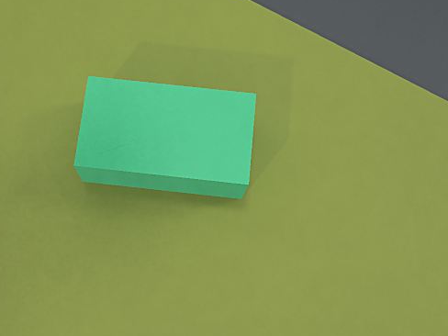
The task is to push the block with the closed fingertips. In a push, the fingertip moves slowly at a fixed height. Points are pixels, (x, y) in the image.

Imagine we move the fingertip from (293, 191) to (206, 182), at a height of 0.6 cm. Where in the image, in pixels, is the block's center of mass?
(166, 139)

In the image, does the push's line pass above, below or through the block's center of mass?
Below it

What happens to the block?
It slides, and turns clockwise by about 10° (seen from above).
